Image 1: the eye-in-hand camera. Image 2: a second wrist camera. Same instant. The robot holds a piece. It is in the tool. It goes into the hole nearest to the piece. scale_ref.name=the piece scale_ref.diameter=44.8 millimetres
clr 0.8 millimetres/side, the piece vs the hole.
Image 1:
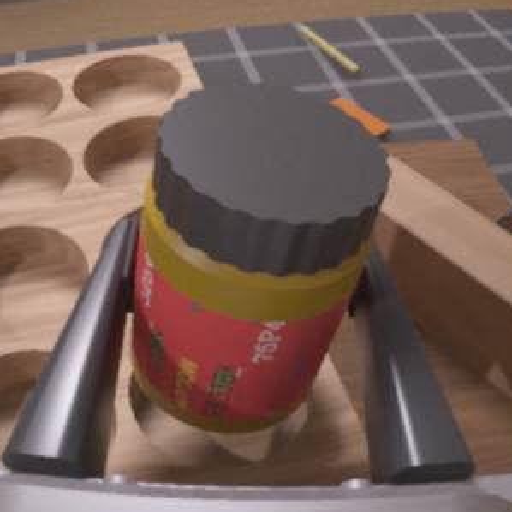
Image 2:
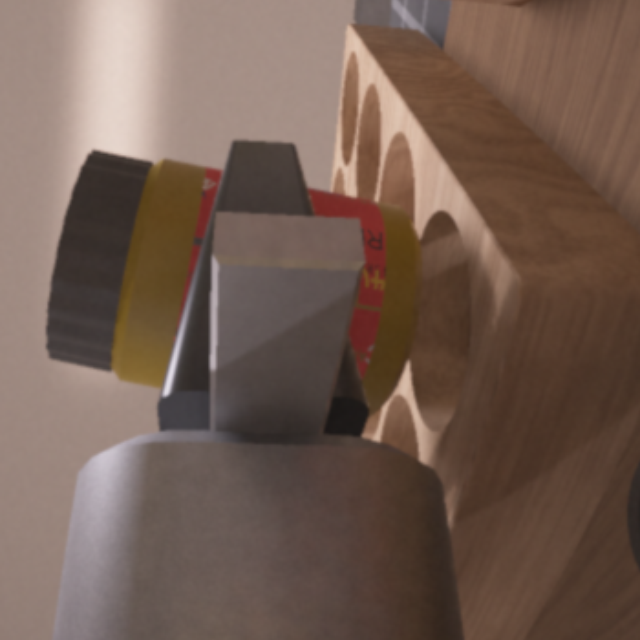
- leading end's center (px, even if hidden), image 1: (222, 358)
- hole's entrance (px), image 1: (220, 386)
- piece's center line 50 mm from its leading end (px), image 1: (262, 202)
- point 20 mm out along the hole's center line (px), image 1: (219, 340)
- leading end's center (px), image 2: (384, 313)
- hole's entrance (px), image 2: (435, 320)
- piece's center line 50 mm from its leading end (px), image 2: (141, 269)
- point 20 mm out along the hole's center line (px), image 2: (340, 318)
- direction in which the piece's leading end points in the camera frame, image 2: [0.97, 0.20, 0.10]
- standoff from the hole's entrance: 11 mm
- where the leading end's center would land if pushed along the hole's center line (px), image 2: (434, 314)
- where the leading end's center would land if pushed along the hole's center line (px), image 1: (222, 382)
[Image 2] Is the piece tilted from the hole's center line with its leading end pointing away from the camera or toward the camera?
away
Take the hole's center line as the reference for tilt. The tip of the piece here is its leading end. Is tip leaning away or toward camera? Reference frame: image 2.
away
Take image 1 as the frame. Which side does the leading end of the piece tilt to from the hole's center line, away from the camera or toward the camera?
toward
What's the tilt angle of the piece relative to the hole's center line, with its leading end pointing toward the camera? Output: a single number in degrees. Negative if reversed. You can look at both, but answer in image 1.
1.8
